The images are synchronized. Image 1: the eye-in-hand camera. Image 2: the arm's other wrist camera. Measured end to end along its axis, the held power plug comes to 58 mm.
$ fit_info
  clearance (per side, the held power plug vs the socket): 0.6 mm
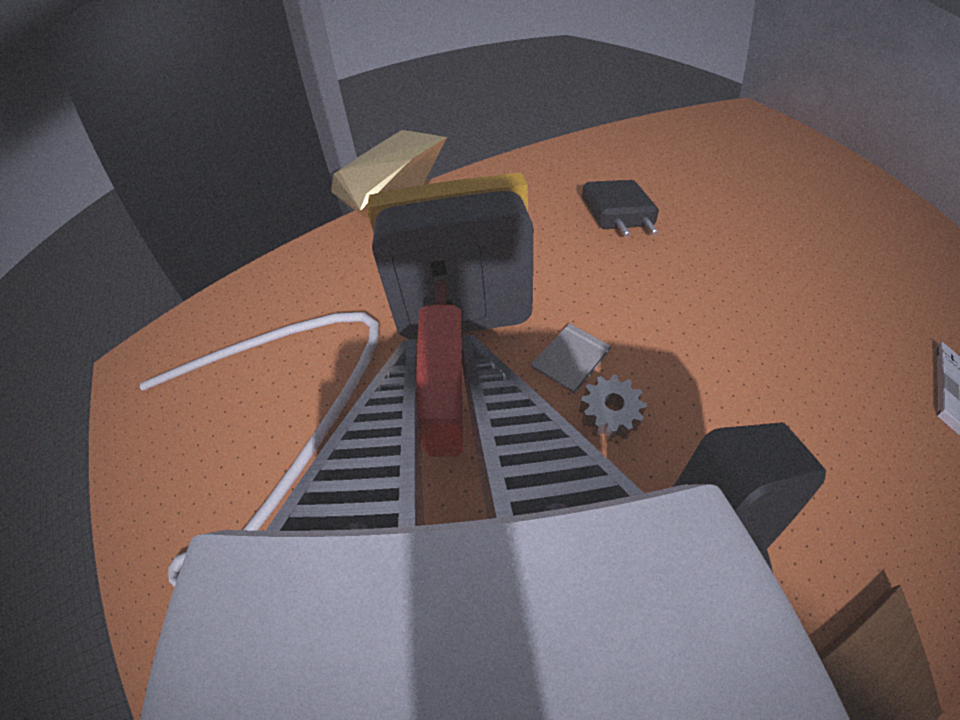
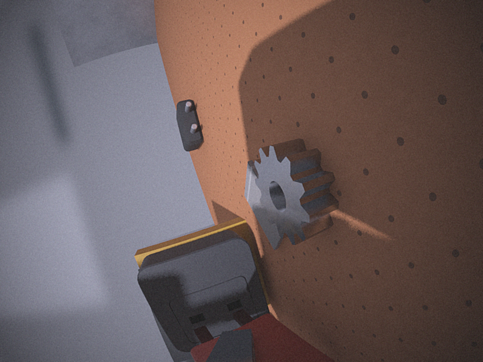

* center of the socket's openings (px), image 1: [442, 289]
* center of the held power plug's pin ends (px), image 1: [442, 301]
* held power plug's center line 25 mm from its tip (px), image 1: [441, 356]
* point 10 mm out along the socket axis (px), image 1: [444, 305]
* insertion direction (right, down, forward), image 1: [-0.12, -0.77, 0.62]
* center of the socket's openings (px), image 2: [216, 312]
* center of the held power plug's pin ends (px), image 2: [219, 321]
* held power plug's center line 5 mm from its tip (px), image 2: [223, 326]
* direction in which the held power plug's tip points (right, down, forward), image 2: [-0.50, -0.04, 0.87]
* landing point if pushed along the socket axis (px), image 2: [216, 313]
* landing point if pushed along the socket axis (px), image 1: [441, 288]
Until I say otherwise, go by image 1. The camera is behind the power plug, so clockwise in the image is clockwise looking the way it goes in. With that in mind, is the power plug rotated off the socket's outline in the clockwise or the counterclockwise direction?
It's rotated off in the clockwise direction.
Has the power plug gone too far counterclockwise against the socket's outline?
No
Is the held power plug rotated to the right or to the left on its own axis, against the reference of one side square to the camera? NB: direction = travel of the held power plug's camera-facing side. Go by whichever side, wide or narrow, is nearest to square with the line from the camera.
left
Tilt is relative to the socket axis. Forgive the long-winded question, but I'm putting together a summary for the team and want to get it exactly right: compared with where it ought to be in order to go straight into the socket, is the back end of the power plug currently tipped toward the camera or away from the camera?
Away
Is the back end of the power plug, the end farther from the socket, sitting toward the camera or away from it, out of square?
Away from it
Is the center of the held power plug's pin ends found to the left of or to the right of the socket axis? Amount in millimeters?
0 mm
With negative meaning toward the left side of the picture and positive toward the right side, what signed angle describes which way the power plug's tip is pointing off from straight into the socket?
+5°
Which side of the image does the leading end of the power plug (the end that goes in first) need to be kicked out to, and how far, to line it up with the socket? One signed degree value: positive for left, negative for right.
5°
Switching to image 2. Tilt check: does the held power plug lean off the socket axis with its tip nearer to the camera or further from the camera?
nearer
